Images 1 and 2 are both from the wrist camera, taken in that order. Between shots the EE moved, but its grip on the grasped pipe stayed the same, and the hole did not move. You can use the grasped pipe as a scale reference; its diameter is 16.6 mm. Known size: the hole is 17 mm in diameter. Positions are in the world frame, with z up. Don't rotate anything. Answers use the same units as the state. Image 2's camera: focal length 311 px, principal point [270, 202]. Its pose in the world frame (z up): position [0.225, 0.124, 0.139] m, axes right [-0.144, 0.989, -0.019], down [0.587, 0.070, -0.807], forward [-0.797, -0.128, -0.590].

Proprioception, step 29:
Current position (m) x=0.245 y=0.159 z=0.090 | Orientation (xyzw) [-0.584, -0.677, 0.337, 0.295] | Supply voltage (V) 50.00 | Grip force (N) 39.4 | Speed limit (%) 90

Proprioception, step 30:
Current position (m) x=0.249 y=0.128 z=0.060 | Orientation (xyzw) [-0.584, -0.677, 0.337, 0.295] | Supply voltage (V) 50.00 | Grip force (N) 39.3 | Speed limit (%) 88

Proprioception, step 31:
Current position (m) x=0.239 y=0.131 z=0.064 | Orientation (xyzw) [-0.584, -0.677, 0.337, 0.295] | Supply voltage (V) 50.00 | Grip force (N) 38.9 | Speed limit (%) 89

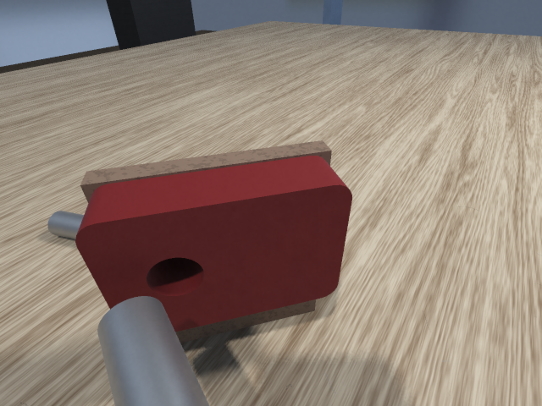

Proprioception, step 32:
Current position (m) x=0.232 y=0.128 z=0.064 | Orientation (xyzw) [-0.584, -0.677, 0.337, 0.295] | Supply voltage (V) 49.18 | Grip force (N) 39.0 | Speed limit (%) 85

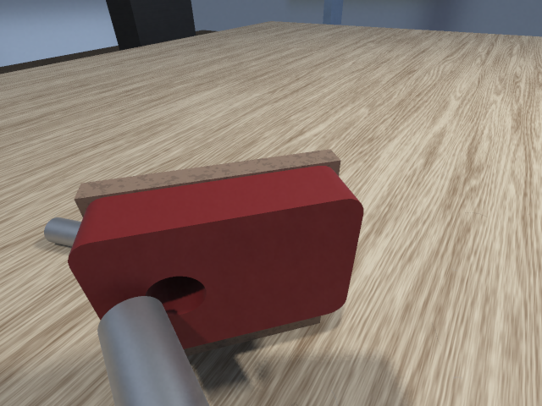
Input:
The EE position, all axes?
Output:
x=0.232 y=0.128 z=0.064
